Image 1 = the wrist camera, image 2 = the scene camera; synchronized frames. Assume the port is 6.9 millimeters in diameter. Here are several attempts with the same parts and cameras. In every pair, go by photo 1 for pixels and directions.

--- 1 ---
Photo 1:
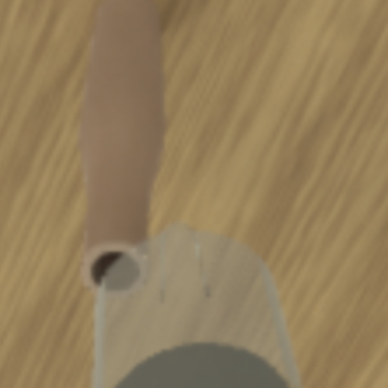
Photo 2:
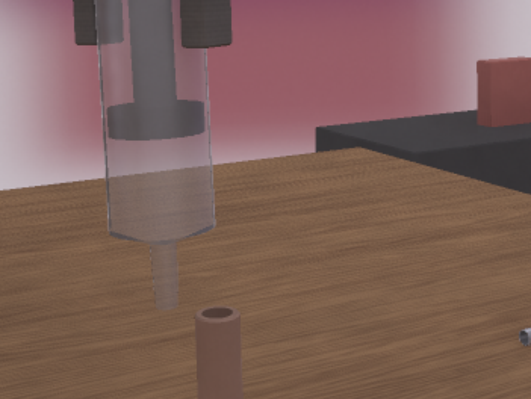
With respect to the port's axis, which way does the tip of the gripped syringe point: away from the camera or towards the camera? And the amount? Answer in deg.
0 degrees
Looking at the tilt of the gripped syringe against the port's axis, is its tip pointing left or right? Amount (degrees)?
2 degrees left
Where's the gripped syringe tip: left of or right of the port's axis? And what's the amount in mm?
9 mm right
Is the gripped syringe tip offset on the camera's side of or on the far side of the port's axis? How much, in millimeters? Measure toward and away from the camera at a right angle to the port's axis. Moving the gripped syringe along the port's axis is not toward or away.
6 mm to the camera's side

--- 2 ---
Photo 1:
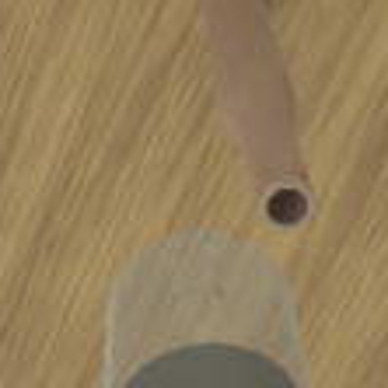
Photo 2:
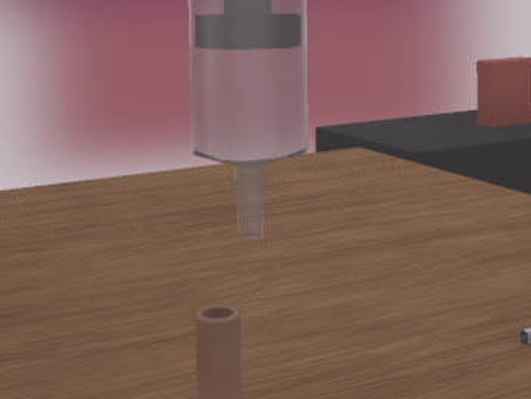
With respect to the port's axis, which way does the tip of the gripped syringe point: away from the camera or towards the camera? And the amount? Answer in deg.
1 degree towards
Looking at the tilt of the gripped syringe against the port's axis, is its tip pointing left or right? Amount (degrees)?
1 degree right
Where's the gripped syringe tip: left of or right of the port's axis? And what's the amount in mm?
15 mm left
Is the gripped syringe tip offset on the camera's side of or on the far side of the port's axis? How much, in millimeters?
9 mm to the camera's side

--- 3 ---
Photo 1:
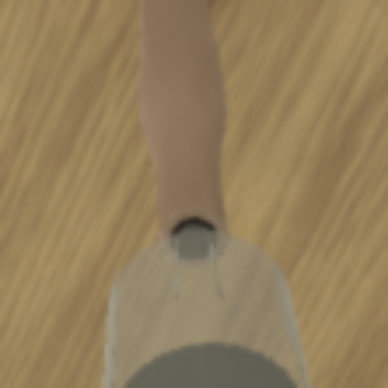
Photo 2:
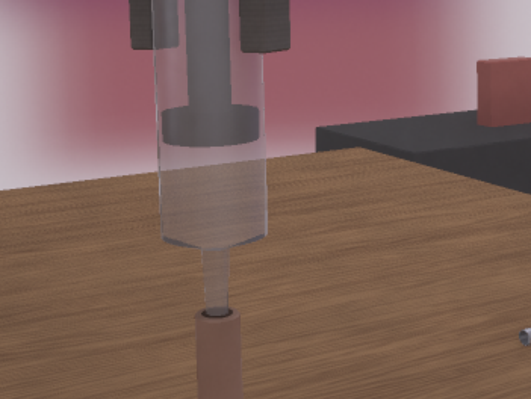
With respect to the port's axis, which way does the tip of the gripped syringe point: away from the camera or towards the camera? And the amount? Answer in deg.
0 degrees
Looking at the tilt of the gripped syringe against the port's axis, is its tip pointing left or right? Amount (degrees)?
0 degrees
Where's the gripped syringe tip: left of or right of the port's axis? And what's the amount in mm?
0 mm
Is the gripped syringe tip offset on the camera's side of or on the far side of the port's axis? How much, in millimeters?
0 mm

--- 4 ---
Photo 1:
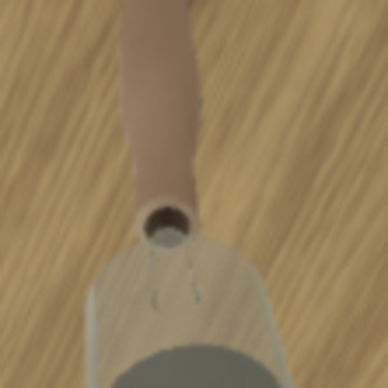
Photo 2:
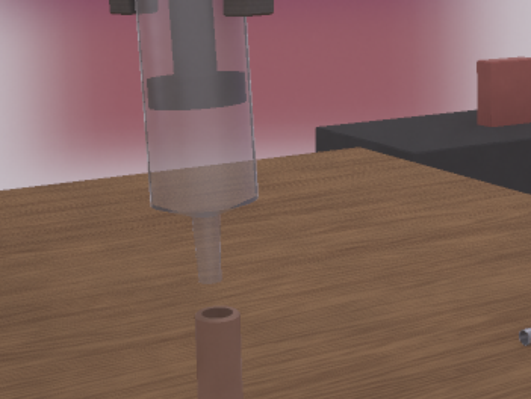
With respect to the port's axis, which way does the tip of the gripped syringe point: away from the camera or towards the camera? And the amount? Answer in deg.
0 degrees
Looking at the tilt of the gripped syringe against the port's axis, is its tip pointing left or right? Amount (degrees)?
3 degrees left
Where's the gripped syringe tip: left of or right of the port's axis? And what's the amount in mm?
0 mm
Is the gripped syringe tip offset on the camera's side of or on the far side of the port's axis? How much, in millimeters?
2 mm to the camera's side

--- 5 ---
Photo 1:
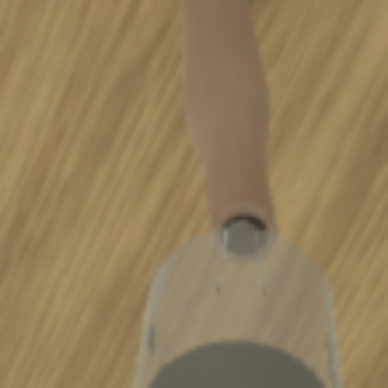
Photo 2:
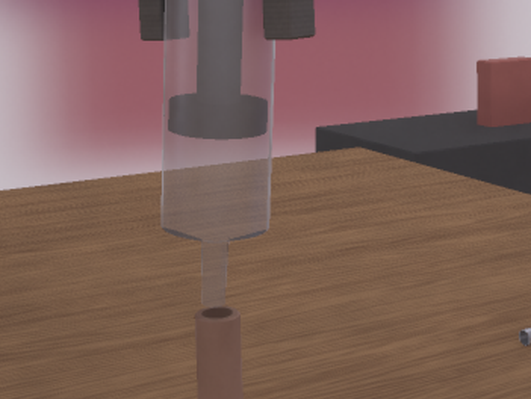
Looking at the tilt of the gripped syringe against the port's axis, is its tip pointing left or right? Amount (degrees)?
4 degrees right
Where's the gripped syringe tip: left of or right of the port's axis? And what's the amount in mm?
0 mm
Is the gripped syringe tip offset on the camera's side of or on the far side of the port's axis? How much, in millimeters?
2 mm to the camera's side

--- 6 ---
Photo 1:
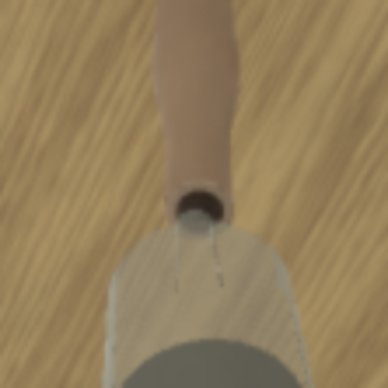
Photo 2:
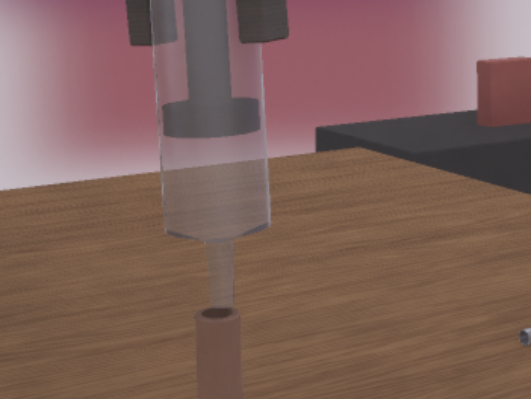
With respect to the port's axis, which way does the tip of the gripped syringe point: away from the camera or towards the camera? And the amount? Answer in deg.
0 degrees
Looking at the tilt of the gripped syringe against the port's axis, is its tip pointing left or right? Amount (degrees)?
2 degrees left
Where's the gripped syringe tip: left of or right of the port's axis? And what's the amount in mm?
1 mm left
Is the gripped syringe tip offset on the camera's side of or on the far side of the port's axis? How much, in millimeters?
1 mm to the far side
